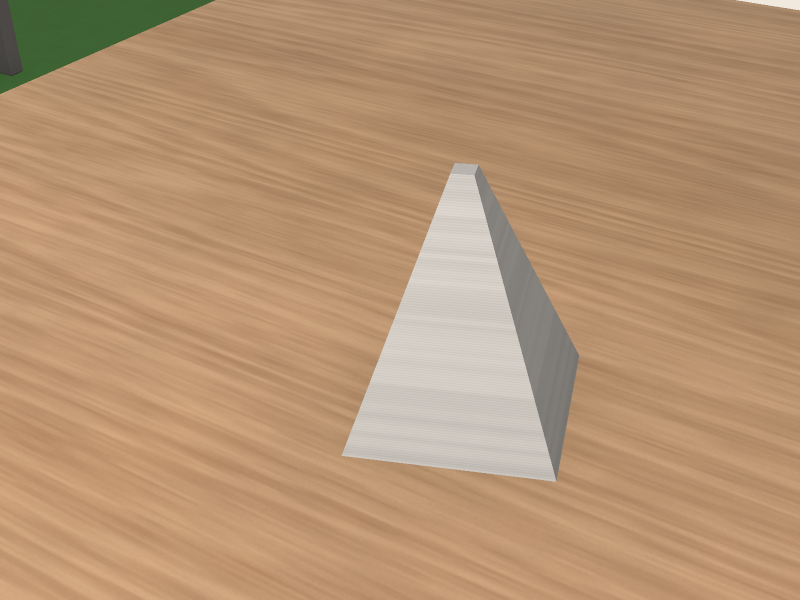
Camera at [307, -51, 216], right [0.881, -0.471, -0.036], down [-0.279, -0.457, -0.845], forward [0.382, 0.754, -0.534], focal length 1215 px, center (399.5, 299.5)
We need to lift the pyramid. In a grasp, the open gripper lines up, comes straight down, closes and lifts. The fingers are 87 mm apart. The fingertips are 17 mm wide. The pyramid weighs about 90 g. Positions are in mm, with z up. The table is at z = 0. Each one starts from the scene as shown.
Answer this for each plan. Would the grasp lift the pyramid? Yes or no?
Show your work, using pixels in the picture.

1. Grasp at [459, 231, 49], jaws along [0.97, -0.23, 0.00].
Open fingertips: [276, 219] and [559, 175]
Their height above the table: 49 mm
Way in: clear.
Between the pads: nothing. They close 13 mm to the side of it.
Answer: No

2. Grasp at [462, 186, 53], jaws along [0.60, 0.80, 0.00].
Open fingertips: [501, 337] and [525, 173]
Their height above the table: 53 mm
Way in: clear.
The fingers overlap it by 18 mm from their tips.
Width at the pads: 21 mm
Once gripped, the pads press on it about 20° from head-on.
Weight: about 90 g
Center of mass: [466, 343], 8 mm horizontally from the middle of where it's gripped
The pads can hold that.
Answer: Yes
